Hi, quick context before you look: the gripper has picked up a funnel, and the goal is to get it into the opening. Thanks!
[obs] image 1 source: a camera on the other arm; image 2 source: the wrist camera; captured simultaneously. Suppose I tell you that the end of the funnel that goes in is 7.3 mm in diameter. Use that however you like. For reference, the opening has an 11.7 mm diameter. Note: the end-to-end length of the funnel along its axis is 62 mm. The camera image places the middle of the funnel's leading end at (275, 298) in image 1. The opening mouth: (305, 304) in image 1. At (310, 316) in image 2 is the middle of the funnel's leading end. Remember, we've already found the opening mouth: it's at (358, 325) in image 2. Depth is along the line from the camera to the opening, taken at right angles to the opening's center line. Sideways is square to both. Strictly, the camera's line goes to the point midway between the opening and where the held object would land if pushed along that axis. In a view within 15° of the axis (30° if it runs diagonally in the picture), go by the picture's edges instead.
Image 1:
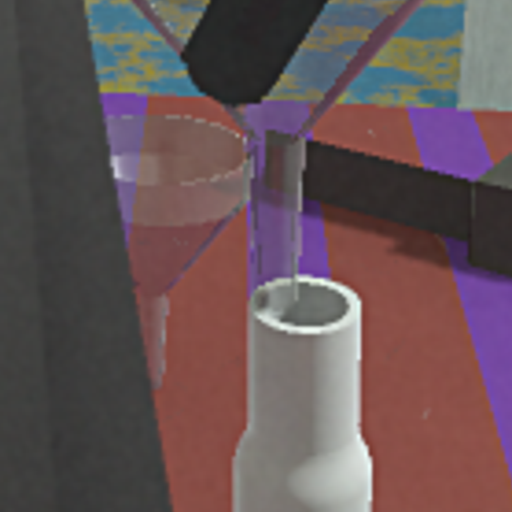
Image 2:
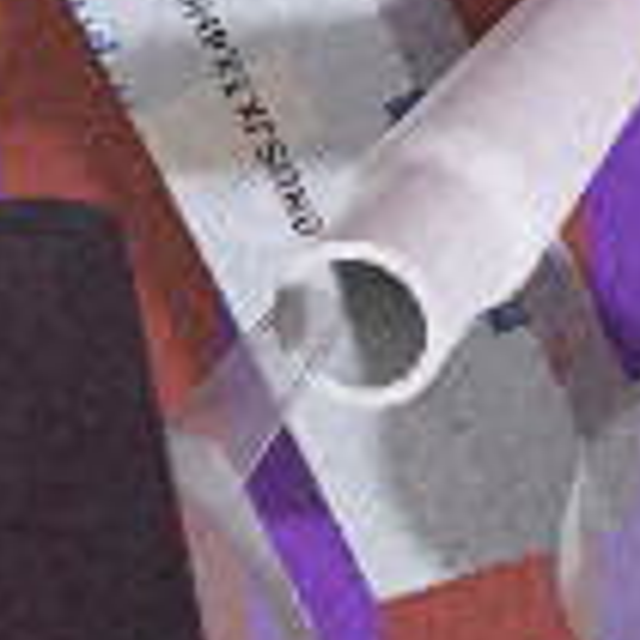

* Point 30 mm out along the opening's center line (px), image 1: (308, 96)
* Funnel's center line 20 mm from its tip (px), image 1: (275, 167)
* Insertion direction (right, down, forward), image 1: [0.05, 0.94, 0.33]
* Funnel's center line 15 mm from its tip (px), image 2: (241, 405)
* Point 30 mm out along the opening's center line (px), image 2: (214, 498)
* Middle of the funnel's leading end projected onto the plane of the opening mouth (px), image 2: (312, 315)
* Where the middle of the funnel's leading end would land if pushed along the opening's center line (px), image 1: (275, 300)
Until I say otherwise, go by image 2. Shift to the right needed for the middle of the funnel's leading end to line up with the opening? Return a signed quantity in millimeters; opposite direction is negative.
3.4
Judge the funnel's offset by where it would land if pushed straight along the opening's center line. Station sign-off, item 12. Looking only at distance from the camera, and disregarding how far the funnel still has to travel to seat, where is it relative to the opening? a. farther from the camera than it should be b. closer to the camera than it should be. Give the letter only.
a
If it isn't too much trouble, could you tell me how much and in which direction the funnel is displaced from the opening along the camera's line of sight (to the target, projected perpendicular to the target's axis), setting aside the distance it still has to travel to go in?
2.1 mm away from the camera
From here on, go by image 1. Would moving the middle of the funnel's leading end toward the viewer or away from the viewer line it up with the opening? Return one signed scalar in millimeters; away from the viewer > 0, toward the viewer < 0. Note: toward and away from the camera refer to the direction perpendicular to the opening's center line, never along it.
-0.6
